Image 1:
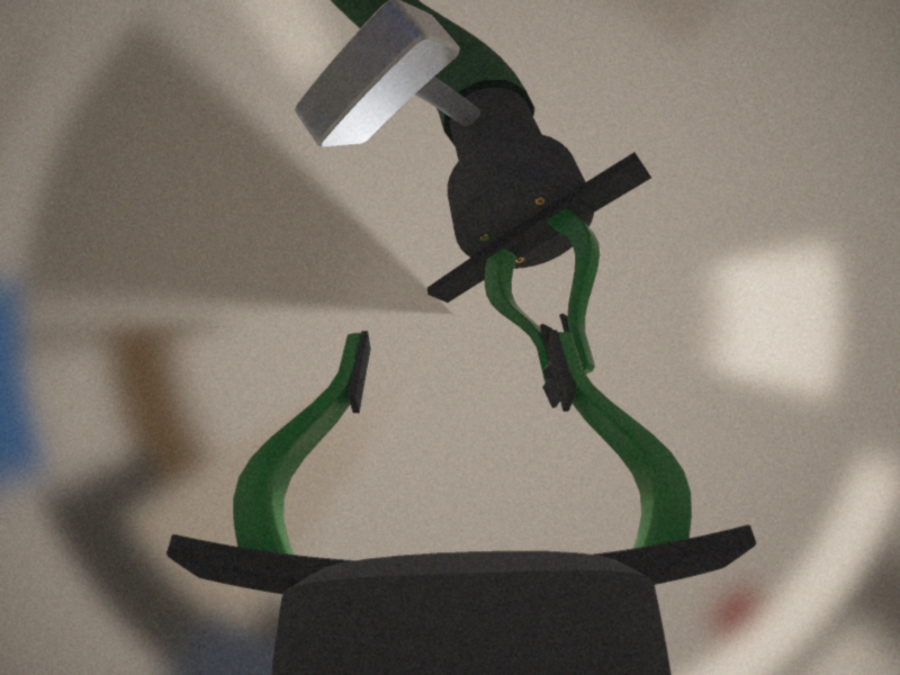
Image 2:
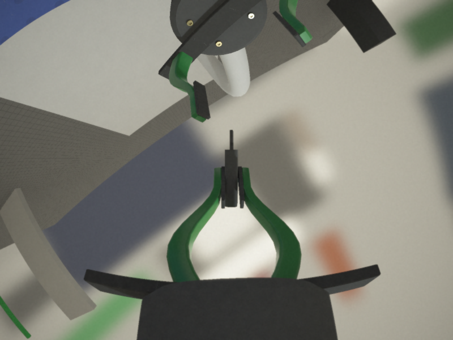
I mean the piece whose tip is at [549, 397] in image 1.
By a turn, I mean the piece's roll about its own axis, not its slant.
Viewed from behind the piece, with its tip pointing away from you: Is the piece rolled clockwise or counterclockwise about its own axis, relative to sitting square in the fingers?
Counterclockwise

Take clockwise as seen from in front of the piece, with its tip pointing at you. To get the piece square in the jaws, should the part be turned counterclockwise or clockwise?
Counterclockwise

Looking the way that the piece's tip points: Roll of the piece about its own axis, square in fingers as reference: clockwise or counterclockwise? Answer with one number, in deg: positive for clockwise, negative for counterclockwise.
-6
